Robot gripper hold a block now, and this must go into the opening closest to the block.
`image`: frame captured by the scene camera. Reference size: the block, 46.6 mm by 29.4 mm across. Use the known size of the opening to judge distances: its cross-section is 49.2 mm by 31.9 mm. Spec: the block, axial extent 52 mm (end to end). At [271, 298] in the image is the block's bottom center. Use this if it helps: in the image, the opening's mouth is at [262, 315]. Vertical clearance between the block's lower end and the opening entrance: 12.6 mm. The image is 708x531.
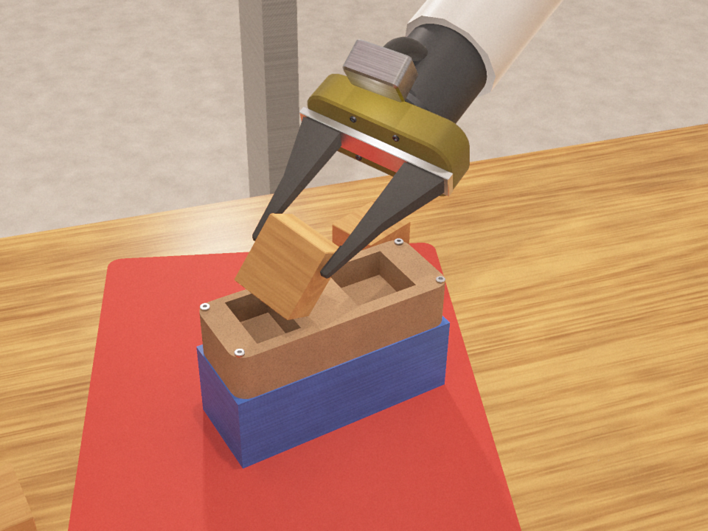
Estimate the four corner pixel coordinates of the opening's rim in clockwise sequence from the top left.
[224, 302], [267, 288], [301, 327], [257, 343]
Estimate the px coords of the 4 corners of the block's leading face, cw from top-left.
[235, 280], [256, 278], [307, 316], [287, 320]
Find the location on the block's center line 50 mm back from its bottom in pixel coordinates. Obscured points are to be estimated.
[307, 234]
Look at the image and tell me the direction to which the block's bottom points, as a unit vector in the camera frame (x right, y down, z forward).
[-0.49, 0.84, 0.26]
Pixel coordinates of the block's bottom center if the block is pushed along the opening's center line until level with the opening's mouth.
[272, 313]
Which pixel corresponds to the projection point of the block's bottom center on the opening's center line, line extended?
[261, 300]
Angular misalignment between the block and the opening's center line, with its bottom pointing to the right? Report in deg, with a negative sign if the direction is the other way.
-30.2
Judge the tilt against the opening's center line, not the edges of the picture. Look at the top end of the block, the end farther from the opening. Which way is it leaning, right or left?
Right
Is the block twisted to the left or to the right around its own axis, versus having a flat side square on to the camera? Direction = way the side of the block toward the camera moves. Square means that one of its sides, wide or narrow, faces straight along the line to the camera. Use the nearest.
left
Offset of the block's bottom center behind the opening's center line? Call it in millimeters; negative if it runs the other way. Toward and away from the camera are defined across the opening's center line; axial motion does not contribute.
+1
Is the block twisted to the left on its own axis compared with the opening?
no
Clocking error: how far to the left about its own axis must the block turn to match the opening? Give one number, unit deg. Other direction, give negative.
+25.9
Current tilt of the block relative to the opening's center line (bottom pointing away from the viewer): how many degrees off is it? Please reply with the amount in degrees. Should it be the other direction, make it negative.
-15.9
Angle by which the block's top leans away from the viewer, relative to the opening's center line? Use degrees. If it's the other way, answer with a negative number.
+15.9
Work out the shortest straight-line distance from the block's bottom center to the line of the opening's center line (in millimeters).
7 mm
